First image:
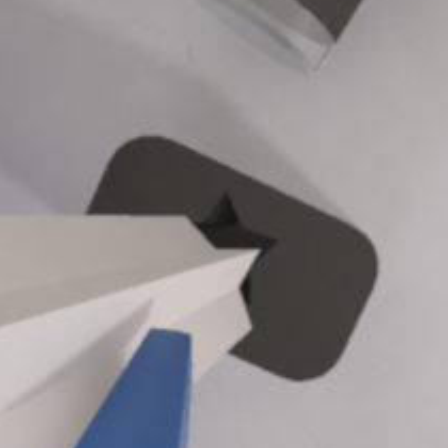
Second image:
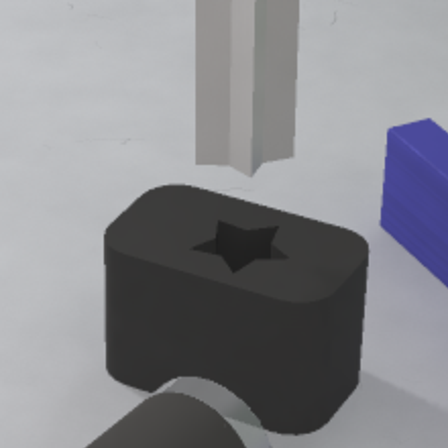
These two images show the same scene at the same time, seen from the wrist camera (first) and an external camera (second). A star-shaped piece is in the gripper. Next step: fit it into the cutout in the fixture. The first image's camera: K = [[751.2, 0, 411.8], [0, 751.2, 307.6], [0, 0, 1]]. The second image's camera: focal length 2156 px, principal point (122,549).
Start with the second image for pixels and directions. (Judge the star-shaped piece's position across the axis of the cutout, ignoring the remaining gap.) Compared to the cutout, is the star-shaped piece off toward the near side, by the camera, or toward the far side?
Toward the far side, 6.5 mm.
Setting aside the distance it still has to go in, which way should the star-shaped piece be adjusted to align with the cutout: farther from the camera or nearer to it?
Nearer
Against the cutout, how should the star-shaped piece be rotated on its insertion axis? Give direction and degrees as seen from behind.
Clockwise 19°
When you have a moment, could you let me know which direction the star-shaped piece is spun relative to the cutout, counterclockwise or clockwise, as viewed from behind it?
Counterclockwise
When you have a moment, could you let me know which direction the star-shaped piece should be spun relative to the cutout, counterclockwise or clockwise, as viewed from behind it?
Clockwise
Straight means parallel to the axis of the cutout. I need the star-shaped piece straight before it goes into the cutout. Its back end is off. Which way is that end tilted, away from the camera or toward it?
Away from the camera.
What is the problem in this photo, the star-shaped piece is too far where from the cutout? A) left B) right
A
